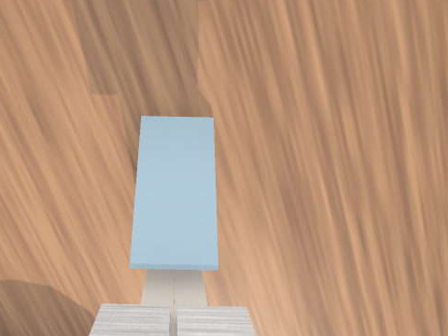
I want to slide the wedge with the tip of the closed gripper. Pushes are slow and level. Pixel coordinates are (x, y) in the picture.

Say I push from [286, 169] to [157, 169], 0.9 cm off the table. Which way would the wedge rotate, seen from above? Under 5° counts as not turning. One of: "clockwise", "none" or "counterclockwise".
counterclockwise
